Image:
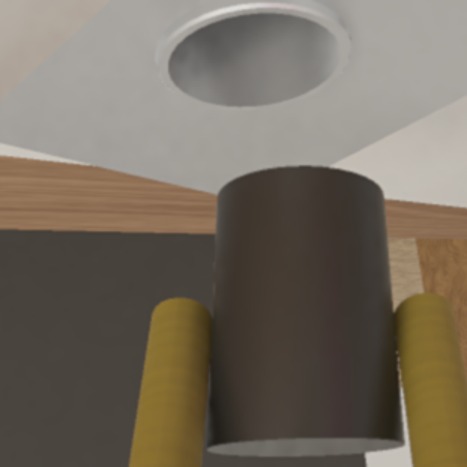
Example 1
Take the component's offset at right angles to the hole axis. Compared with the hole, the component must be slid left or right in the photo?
Left
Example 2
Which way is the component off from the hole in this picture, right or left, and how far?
Right, 4.0 mm
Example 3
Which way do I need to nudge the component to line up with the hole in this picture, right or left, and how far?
Left, 4.0 mm
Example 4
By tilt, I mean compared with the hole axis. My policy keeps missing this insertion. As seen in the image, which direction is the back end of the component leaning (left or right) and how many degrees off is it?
Left, 6 degrees
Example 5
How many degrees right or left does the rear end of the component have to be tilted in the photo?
6° right.
